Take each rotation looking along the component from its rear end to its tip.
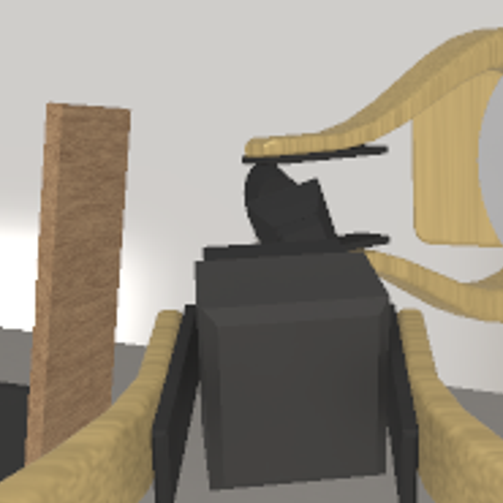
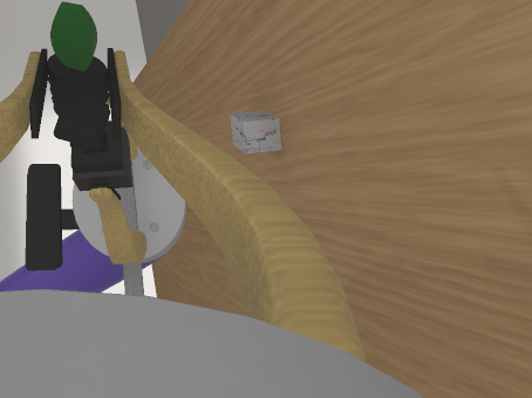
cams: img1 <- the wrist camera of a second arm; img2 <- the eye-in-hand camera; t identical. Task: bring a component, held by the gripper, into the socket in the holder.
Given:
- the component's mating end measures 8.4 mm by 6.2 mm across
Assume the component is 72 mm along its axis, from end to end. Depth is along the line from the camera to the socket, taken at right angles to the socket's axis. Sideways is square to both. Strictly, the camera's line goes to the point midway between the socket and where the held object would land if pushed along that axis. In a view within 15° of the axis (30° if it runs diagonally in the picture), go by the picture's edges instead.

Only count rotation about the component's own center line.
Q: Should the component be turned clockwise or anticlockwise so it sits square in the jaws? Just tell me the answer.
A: anticlockwise
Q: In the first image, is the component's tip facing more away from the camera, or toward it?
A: toward
